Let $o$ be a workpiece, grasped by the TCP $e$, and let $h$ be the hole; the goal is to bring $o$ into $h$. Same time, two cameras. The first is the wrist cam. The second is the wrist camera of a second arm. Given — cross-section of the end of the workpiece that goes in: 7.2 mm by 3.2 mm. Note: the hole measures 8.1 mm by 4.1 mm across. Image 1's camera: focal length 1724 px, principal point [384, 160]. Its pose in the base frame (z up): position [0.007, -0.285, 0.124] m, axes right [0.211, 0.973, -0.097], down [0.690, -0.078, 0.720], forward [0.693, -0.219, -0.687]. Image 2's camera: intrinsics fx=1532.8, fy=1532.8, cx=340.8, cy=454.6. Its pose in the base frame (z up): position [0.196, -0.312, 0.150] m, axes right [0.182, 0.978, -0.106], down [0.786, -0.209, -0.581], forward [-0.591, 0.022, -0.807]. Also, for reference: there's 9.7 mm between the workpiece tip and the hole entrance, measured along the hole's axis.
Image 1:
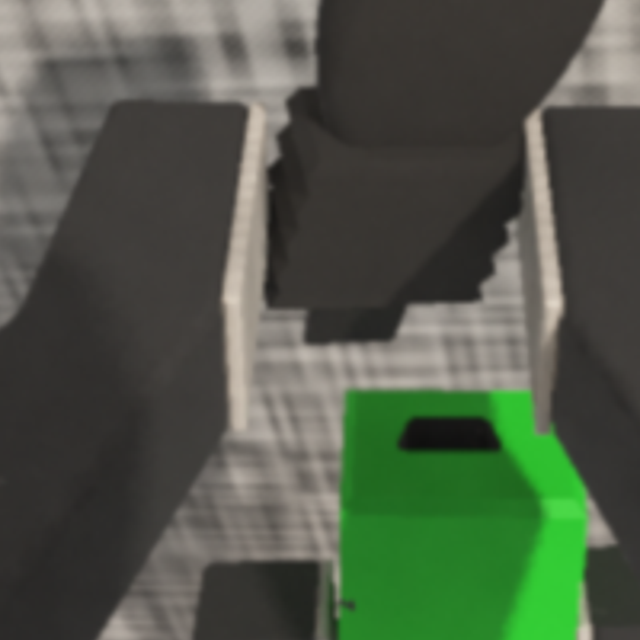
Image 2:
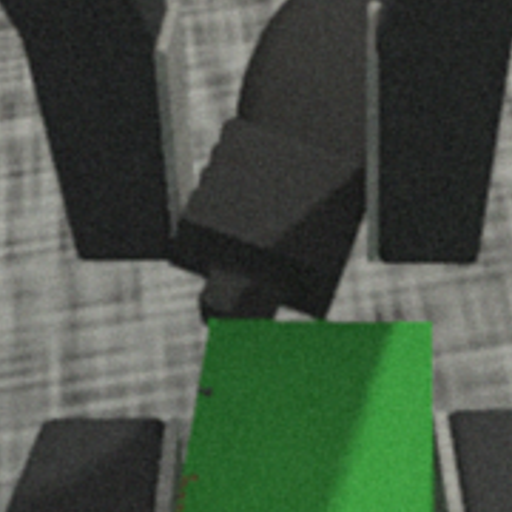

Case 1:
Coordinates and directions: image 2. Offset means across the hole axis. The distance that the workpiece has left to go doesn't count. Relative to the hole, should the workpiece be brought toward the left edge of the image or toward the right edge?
It should be brought toward the right edge.

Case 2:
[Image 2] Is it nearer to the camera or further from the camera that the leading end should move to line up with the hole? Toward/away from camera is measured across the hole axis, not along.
Nearer

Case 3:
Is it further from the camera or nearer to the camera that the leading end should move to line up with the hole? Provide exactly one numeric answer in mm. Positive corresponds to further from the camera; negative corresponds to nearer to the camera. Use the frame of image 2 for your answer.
-1.7

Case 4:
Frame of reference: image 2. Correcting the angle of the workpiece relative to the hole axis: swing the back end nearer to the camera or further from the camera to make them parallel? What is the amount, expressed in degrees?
14 degrees further

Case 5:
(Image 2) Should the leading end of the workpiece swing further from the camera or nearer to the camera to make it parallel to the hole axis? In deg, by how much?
14 degrees nearer

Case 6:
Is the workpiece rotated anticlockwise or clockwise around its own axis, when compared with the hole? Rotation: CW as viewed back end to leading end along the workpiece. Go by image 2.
Anticlockwise
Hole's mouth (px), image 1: [449, 434]
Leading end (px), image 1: [345, 327]
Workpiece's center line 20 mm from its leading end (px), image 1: [412, 139]
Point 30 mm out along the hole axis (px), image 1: [462, 97]
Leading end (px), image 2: [230, 324]
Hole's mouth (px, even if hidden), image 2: [312, 387]
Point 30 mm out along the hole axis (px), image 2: [328, 199]
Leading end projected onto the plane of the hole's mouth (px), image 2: [220, 392]
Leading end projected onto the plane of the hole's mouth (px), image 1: [345, 426]
